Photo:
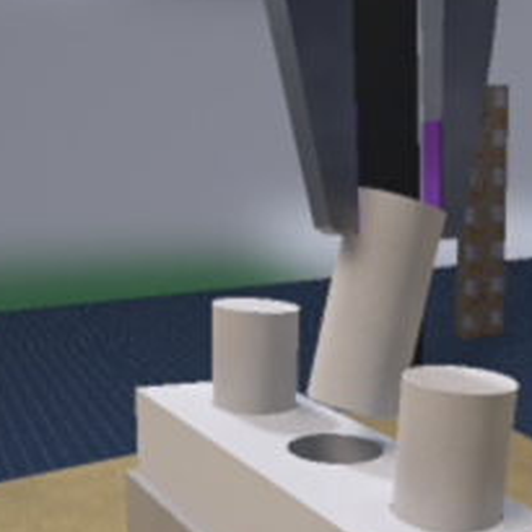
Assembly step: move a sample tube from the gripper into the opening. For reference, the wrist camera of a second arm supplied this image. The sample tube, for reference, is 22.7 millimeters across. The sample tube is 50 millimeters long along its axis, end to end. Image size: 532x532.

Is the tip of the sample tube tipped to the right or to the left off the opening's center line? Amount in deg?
left, 9°

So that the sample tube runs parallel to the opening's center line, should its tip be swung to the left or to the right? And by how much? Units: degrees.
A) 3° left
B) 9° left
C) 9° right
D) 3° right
C

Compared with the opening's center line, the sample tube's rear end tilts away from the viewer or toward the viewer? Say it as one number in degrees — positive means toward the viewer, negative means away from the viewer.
-7

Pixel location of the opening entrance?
(335, 448)

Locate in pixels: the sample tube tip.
(352, 408)

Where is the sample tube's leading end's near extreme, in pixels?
(353, 414)

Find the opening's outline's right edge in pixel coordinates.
(383, 450)

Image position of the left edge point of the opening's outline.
(287, 445)

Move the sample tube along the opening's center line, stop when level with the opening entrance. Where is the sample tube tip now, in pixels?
(350, 445)
